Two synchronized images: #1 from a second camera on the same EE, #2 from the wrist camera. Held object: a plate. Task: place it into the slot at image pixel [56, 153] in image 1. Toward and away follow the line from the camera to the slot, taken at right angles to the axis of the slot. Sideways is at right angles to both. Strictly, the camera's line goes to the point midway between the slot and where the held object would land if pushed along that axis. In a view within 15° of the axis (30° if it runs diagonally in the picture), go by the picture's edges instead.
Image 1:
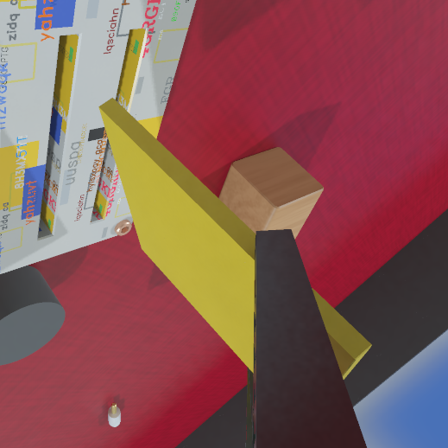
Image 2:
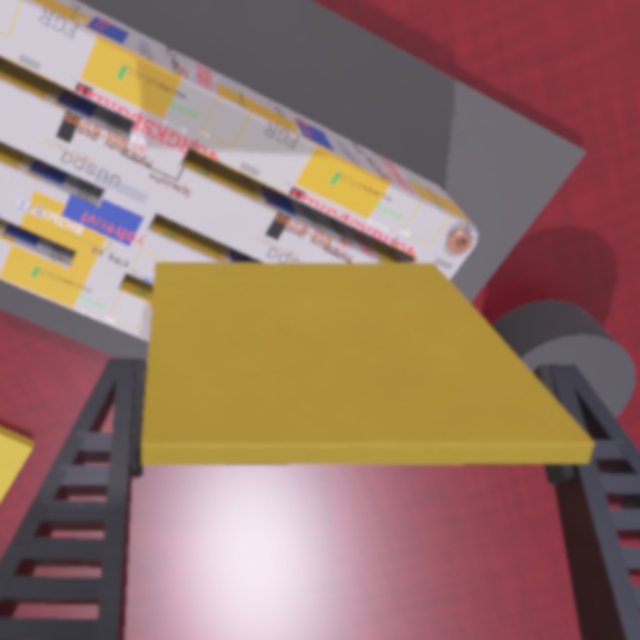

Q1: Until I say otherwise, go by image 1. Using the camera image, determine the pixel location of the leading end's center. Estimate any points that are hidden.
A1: (129, 188)
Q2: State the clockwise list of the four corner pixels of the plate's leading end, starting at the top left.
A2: (98, 106), (112, 96), (150, 241), (141, 248)
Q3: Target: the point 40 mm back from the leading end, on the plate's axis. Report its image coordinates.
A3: (227, 290)
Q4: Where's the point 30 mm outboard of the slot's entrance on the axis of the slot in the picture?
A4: (111, 225)
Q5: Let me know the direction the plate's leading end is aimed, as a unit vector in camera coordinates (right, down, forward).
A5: [-0.61, -0.68, 0.41]
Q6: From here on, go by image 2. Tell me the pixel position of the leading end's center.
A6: (294, 269)
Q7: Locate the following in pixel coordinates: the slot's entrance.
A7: (265, 273)
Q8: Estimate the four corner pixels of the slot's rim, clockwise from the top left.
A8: (155, 213), (377, 315), (367, 329), (147, 229)
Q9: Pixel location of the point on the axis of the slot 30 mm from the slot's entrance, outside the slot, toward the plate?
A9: (275, 329)
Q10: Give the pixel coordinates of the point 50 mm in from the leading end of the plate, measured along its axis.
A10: (336, 375)
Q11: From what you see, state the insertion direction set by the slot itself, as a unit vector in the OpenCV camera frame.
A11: [0.01, -0.46, 0.89]
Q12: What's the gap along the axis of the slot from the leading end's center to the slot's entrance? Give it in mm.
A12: 20.0 mm
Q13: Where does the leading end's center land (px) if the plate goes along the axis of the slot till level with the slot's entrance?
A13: (285, 236)
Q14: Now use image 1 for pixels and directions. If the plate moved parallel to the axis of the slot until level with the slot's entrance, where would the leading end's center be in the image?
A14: (92, 144)
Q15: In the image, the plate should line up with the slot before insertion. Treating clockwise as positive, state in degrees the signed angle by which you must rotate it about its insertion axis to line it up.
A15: +25°
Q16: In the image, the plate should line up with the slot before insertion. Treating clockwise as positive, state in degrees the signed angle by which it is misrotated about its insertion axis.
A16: -25°
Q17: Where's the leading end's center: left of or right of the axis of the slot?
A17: right
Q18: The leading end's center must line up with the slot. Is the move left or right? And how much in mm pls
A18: left, 9.8 mm
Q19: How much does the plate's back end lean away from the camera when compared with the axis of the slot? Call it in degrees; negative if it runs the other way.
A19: 2
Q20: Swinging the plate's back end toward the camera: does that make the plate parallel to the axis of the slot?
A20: yes
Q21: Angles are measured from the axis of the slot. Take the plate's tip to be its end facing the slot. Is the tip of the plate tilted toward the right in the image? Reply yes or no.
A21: no
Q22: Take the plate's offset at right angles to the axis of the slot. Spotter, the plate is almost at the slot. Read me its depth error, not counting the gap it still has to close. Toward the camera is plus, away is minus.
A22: -6.8 mm
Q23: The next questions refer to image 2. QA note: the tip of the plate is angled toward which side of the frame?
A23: Left
